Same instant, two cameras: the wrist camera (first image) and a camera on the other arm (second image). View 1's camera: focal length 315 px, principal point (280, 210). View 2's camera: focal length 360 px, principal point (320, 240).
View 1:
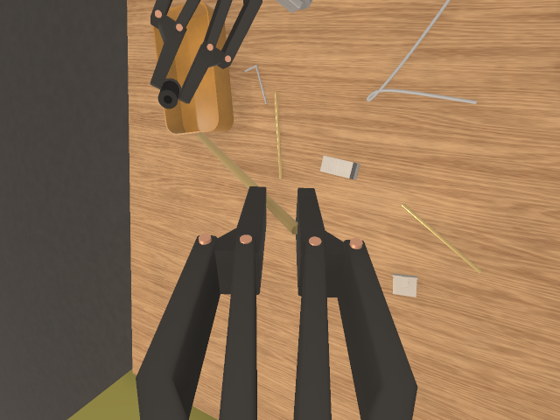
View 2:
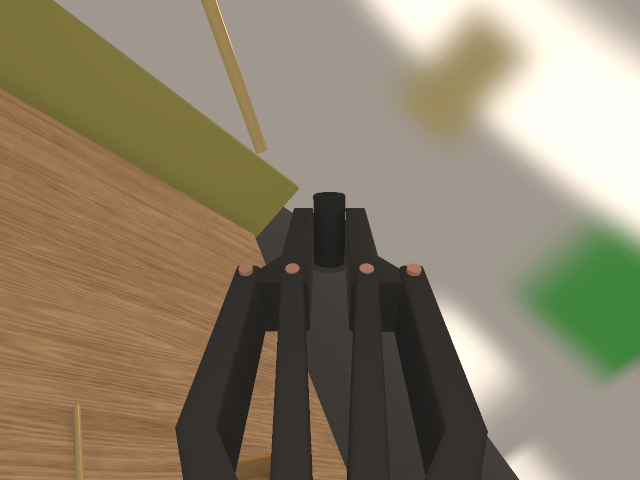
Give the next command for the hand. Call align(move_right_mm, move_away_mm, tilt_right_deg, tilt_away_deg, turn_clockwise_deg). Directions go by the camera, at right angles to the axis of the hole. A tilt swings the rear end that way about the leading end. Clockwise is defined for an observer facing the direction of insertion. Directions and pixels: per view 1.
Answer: align(-25.4, -16.7, -17, 5, 0)
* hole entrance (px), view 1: (167, 99)
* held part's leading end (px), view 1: (200, 135)
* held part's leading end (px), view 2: (261, 151)
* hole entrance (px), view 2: (329, 194)
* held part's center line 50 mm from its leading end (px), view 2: (216, 22)
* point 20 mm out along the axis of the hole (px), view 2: (329, 146)
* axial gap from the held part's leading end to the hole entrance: 18 mm
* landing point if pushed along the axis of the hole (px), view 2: (264, 191)
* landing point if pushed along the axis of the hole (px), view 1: (200, 127)
